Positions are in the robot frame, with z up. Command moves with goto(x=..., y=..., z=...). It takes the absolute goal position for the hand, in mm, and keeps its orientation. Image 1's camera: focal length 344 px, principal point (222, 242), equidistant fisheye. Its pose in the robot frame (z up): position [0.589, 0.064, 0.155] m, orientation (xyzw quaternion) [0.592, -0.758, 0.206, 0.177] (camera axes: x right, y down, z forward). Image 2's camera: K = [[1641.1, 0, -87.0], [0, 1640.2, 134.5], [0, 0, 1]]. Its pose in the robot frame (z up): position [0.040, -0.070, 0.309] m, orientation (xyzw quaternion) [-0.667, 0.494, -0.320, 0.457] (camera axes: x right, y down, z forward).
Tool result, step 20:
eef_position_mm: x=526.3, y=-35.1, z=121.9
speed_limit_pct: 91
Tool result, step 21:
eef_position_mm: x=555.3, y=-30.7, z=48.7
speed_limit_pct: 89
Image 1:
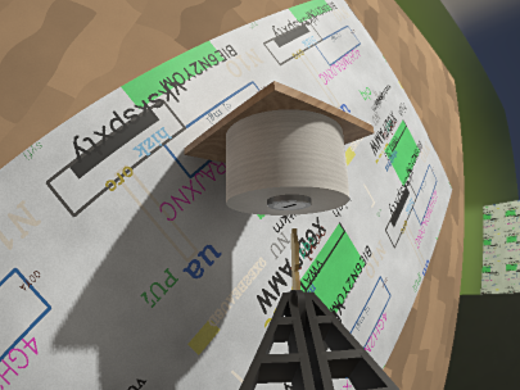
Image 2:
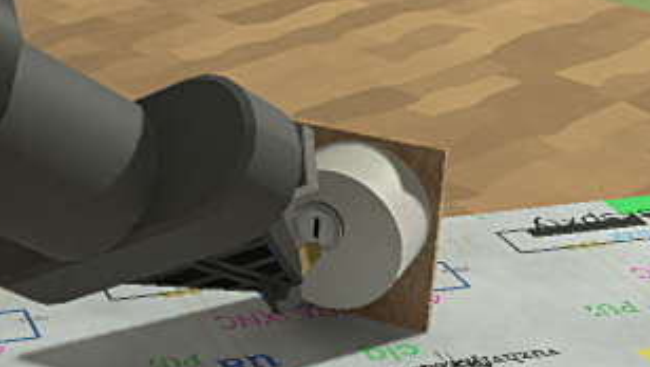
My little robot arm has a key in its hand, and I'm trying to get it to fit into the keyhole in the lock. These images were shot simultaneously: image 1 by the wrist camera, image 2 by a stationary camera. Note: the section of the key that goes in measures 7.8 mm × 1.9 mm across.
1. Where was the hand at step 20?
x=526.3, y=-35.1, z=121.9
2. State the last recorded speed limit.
89%
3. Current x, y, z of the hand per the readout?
x=555.3, y=-30.7, z=48.7
